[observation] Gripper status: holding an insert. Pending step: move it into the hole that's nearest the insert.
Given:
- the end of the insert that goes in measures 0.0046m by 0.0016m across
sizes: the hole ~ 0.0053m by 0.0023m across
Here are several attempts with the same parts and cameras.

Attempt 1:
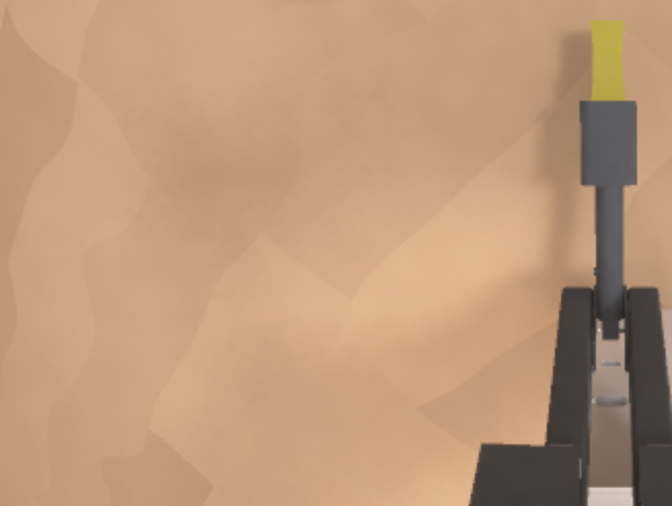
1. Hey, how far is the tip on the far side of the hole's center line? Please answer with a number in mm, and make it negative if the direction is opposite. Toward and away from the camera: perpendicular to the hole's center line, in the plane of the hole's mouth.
-2.2
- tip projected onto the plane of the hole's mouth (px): x=610, y=368

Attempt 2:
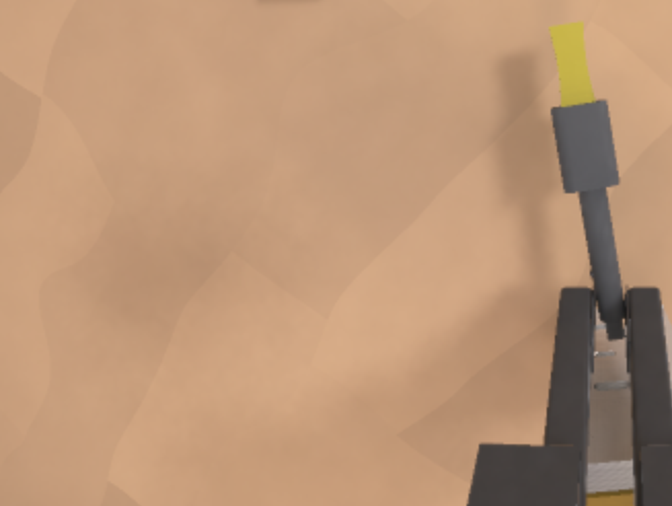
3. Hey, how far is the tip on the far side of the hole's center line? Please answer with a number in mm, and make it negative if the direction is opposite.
-1.1
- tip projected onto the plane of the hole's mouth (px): x=617, y=355

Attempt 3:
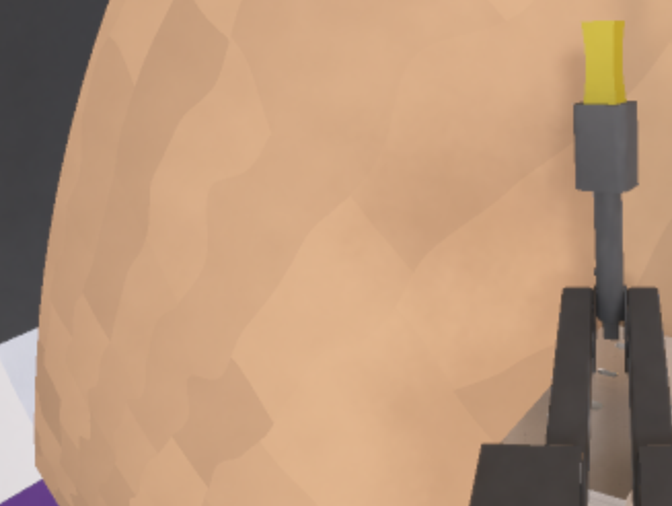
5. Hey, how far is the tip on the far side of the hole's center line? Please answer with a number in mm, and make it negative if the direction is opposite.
1.3
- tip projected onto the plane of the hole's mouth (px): x=609, y=370

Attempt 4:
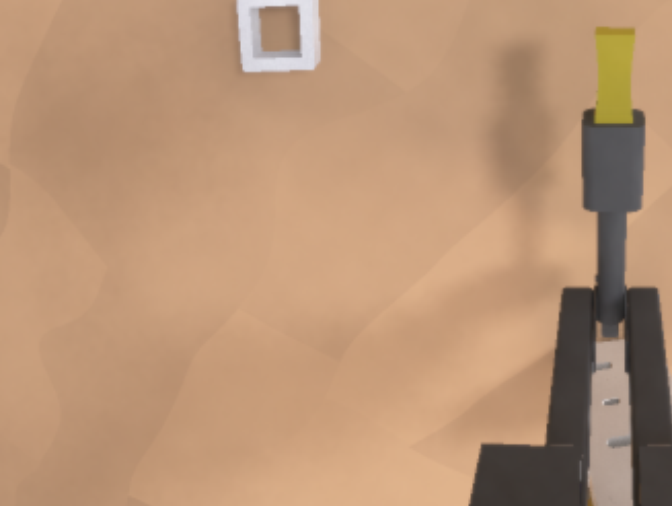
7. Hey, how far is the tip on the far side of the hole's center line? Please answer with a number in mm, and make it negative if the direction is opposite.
-2.3
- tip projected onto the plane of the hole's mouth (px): x=608, y=407

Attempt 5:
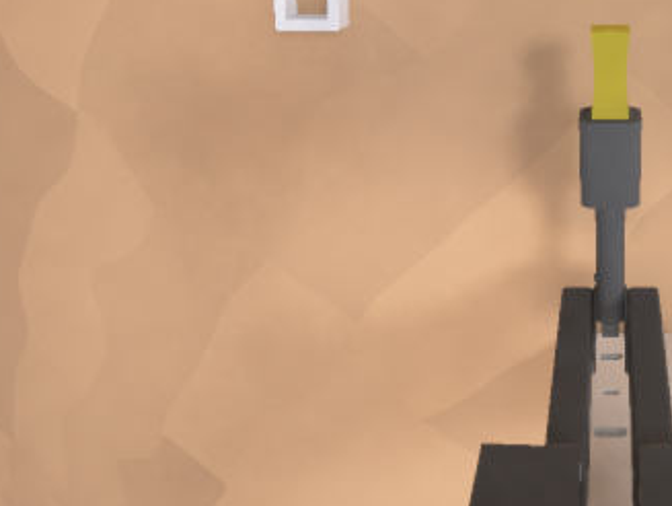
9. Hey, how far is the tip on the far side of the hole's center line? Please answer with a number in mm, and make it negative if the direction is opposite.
0.0
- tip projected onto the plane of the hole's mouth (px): x=610, y=391

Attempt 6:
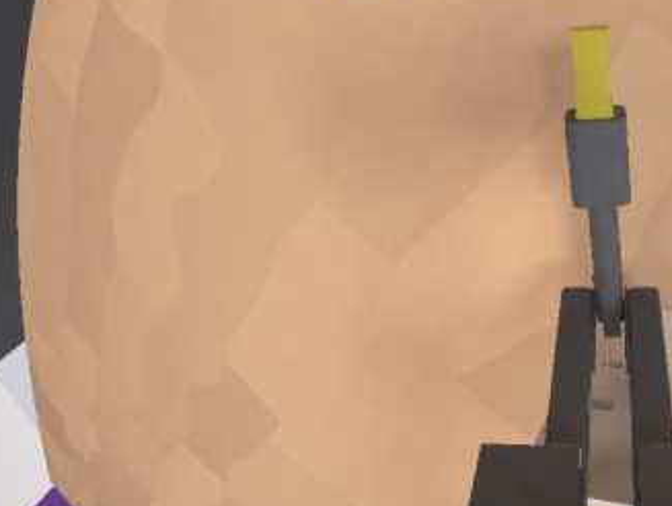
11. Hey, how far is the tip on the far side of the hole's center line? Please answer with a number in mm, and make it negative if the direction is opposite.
3.1
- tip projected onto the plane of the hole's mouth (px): x=613, y=356

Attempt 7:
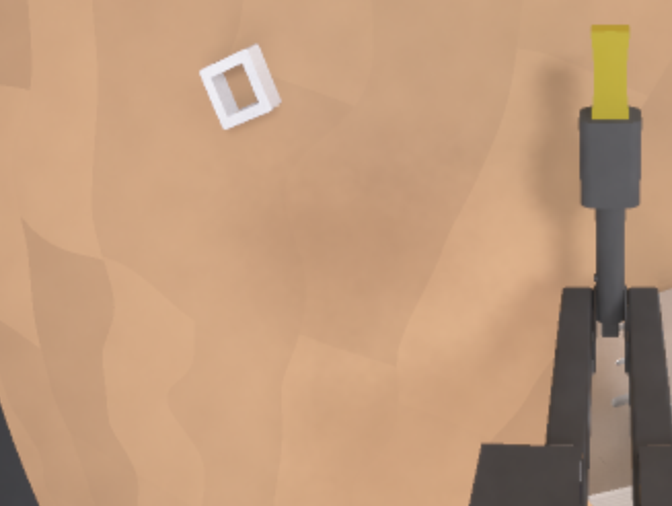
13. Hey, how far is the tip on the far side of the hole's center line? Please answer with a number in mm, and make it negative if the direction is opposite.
-2.9
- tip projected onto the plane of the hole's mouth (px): x=625, y=367

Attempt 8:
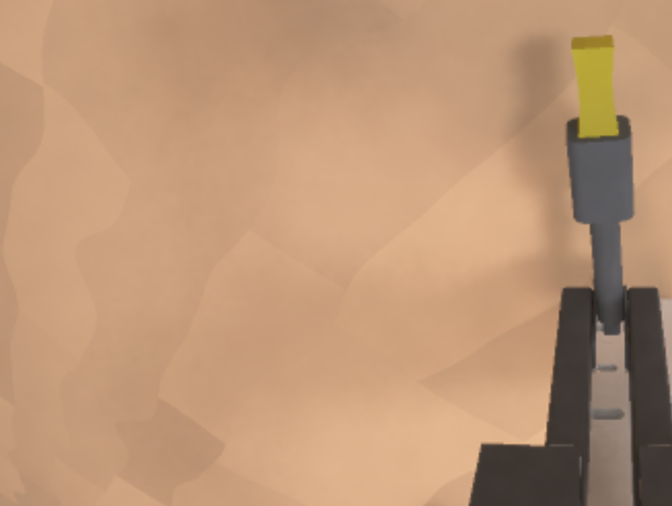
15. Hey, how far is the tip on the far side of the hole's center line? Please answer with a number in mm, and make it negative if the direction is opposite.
3.8
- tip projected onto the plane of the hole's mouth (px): x=612, y=357
